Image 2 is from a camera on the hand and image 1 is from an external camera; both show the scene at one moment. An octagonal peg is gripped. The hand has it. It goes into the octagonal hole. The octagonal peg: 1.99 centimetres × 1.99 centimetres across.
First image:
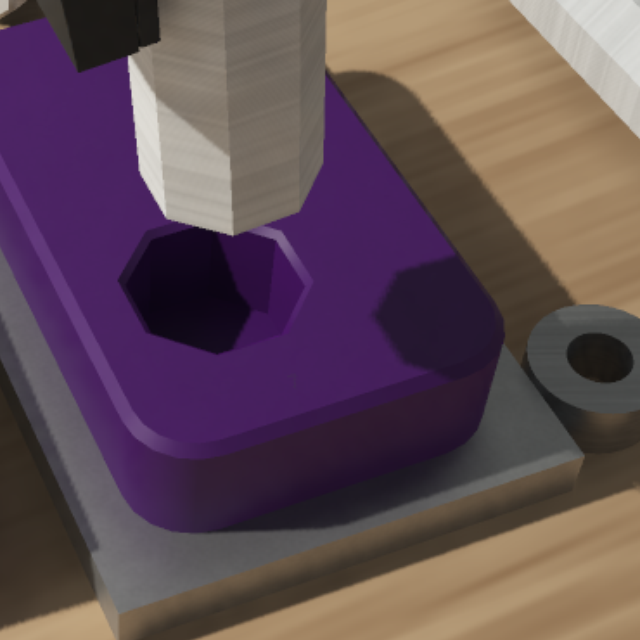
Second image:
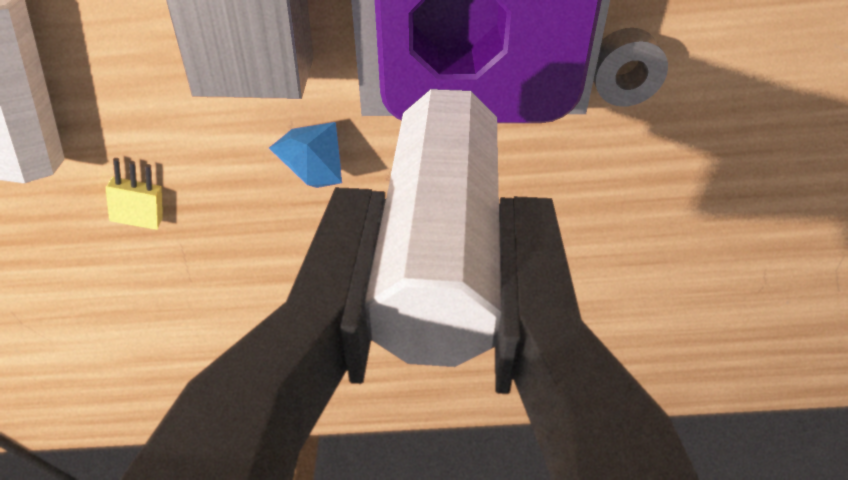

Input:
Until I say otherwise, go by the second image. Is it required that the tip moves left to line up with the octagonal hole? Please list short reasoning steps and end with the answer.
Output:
Tip at (449, 129), octagonal hole at (459, 33)
Gap along the axis ≈ 29.1 mm
Pushed straight in, it lands at (444, 67)
Its miss has a component of 17.5 px left
Scale that way ≈ 4.04 px/mm
Offset = 17.5 / 4.04 = 4.3 mm
=> no
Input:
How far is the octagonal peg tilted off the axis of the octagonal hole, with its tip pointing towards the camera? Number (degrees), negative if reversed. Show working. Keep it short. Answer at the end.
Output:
If it were straight, the octagonal peg would be seen about 33° from end-on
It's seen about 32° from end-on
Its back end leans 33 - 32 = 1° closer to the camera, so its tip points farther from the camera
=> -1
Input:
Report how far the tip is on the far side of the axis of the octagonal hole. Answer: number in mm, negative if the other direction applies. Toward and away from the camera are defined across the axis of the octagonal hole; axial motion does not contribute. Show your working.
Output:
The second image: tip at (449, 129), octagonal hole at (459, 33)
The first image: tip at (231, 172), octagonal hole at (215, 280)
Let g be the gap along the axis, d the offset away from the second image's camera, and s the offset to the right in the second image
s ≈ -4.3 mm
In the second image it looks 19.3 mm out along the axis: 0.41 g + 0.91 d + 0.03 s = 19.3
In the first image it looks 12.9 mm out along the axis: 0.68 g - 0.61 d + 0.41 s = 12.9
Solving: g = 29.0 mm, d = 8.3 mm
=> 8.3
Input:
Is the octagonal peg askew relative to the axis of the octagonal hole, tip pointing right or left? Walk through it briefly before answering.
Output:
Tip at (449, 129)
50 mm back along its center line: (434, 303)
If it were straight, that would be at (462, 305)
The difference has a component of 28.5 px left
At about 6.42 px/mm, that's 28.5 / 6.42 = 4.4 mm
Its back end leans asin(4.4 / 50) = 5° that way, so its tip points right
=> right
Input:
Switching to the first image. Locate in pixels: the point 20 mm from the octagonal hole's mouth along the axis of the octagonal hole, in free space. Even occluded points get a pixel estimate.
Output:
(222, 173)
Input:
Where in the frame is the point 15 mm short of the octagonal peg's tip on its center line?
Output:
(227, 76)
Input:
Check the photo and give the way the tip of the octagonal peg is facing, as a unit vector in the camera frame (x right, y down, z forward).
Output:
[0.12, 0.59, 0.80]
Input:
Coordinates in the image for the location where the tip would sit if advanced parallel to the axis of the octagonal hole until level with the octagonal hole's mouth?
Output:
(219, 333)
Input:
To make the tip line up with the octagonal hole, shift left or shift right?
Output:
left
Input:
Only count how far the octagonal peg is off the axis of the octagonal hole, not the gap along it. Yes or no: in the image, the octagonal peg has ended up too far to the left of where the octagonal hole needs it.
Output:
No
